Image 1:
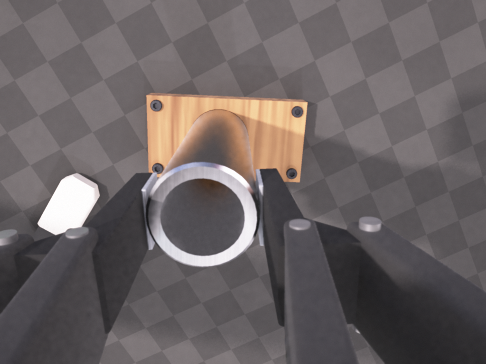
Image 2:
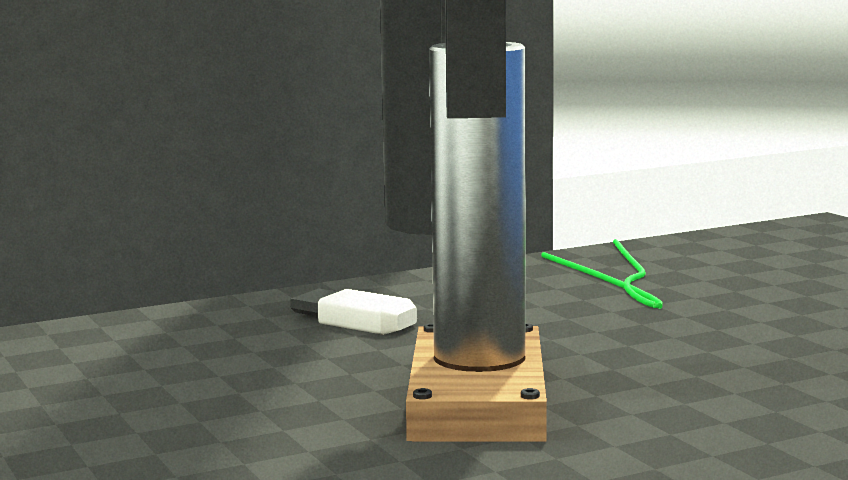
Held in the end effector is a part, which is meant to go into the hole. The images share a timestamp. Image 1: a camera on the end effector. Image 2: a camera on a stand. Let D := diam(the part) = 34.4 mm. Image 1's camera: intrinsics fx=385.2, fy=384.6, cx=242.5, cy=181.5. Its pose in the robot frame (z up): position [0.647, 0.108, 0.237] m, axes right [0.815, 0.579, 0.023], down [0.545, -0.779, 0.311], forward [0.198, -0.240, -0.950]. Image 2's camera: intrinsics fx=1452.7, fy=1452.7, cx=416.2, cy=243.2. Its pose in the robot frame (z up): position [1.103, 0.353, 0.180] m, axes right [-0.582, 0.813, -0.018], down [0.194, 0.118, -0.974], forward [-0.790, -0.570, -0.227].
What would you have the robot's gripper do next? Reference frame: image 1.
It's lined up and straight, so slide it straight in.
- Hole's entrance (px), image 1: x=219, y=138
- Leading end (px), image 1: x=219, y=139
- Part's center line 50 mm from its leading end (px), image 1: x=214, y=161
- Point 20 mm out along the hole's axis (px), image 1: x=217, y=146
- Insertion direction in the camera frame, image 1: [-0.02, -0.31, 0.95]
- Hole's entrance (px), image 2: x=479, y=357
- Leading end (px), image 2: x=479, y=352
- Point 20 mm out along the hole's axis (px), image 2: x=479, y=306
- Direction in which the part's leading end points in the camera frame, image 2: [0.02, 0.98, 0.22]
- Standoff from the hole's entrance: 2 mm
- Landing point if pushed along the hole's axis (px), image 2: x=479, y=357
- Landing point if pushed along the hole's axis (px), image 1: x=219, y=138

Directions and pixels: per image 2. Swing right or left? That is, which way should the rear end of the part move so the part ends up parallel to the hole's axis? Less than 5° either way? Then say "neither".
neither
